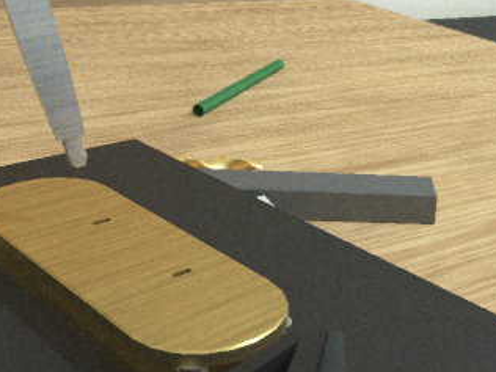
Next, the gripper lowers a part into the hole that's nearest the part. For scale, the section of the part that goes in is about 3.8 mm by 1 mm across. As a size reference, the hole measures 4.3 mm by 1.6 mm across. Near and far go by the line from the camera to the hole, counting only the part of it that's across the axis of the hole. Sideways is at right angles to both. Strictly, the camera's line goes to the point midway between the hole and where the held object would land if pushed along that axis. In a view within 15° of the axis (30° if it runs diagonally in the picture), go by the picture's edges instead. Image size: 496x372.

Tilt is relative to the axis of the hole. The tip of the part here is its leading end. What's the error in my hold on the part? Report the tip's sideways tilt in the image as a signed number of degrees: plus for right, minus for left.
11°
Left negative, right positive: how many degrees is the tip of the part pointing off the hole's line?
11°
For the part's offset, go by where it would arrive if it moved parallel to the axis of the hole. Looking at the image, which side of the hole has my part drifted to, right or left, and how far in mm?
Left, 2.9 mm
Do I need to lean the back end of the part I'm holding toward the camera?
Yes.
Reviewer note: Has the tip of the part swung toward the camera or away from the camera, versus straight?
The tip has swung 7° toward the camera.
